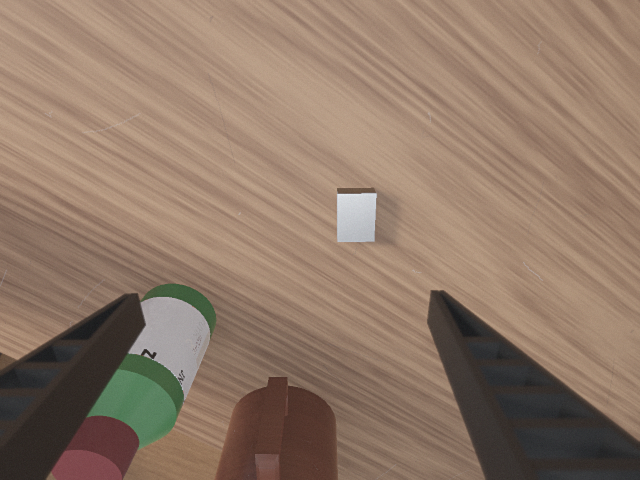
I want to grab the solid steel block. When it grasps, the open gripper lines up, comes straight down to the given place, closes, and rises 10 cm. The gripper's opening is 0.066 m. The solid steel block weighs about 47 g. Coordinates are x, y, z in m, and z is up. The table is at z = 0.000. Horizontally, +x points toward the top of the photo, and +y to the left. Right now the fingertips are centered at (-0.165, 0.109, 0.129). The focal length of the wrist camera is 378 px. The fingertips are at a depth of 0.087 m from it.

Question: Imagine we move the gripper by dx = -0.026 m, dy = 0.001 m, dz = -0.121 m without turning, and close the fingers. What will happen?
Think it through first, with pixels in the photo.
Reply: Open fingertips: (245, 218) and (365, 217)
Their height above the table: 0.008 m
Way in: a finger hits the solid steel block at (371, 226).
Answer: A finger hits the solid steel block on the way in.
